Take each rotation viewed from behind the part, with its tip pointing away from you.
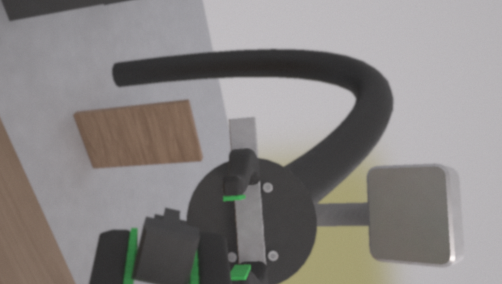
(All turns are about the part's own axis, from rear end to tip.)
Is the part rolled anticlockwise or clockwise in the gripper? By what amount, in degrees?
11° clockwise
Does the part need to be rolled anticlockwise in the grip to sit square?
Yes
